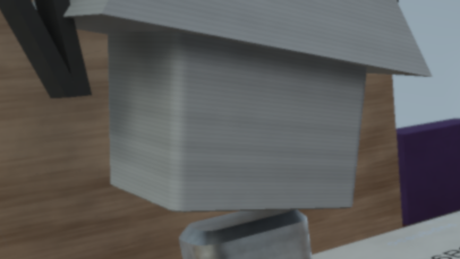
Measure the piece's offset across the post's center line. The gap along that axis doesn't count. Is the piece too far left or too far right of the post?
left
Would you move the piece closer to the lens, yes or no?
No
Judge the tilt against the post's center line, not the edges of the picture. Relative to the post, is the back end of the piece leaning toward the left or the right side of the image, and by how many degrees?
Toward the right side, 12 degrees
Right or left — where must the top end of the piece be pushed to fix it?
It must be pushed to the left.
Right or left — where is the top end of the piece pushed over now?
It is pushed over to the right.
